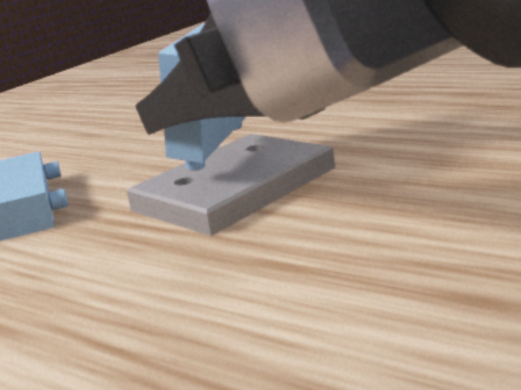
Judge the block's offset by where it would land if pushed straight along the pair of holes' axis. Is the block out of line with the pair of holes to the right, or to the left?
left

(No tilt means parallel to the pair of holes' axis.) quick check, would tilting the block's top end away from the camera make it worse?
no

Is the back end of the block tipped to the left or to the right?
right

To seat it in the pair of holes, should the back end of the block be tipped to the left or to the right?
left

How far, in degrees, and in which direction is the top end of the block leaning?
6° to the right

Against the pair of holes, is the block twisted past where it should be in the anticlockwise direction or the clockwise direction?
anticlockwise

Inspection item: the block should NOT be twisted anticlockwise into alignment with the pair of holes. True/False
True

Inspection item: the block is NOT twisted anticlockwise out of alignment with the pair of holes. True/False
False

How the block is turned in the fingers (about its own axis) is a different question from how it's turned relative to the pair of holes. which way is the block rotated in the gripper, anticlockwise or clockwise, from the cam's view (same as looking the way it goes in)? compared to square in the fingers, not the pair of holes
anticlockwise

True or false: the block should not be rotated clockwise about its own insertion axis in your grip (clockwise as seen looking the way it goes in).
False
